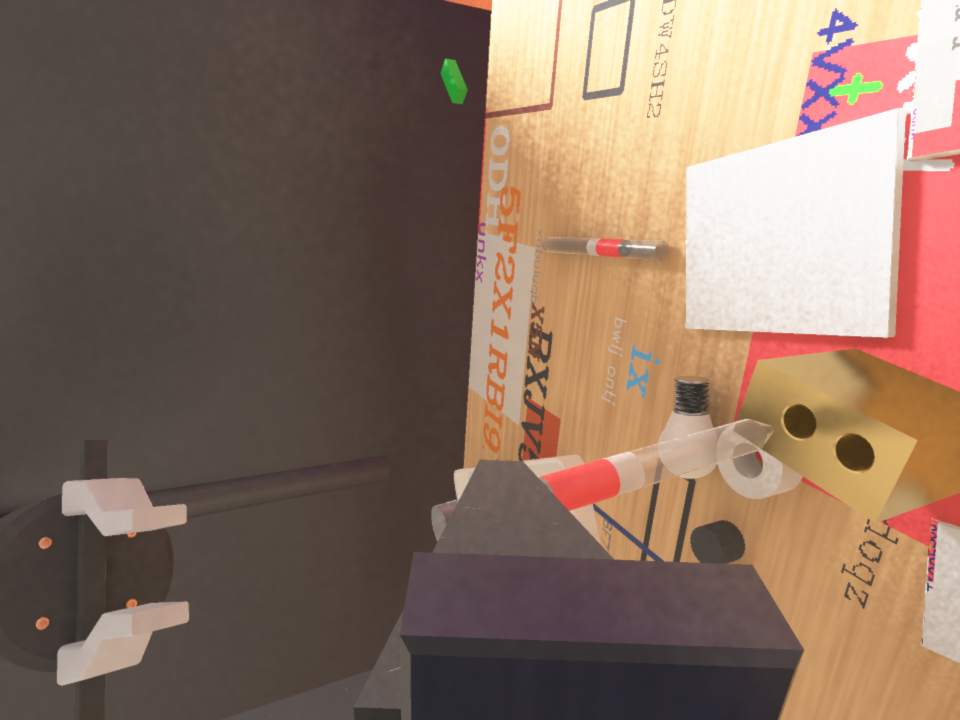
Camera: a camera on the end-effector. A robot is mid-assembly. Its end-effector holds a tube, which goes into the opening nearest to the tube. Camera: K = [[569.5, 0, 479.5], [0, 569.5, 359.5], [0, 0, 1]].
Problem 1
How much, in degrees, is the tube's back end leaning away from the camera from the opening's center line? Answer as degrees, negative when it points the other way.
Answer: 1
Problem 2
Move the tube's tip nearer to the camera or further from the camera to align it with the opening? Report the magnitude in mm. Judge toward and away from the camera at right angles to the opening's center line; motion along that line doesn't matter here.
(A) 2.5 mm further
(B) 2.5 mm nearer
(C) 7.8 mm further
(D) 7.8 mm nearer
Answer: B
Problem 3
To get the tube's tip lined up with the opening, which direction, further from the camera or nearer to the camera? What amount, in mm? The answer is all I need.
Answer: 2.5 mm nearer
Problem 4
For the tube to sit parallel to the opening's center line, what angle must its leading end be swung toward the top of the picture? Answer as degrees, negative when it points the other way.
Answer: -3
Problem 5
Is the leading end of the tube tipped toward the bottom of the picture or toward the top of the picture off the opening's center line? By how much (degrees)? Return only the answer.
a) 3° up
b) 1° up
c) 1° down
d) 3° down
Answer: a
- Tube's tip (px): [770, 429]
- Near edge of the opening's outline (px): [814, 418]
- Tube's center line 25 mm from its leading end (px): [703, 449]
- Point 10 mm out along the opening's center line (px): [774, 426]
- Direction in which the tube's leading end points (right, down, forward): [0.89, -0.14, 0.44]
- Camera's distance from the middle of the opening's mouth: 17.8 cm
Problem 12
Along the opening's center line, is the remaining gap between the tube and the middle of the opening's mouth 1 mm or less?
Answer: No
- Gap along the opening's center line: 8.5 mm
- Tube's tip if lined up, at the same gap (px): [777, 426]
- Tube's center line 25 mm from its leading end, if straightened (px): [703, 442]
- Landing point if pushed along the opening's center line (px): [790, 425]
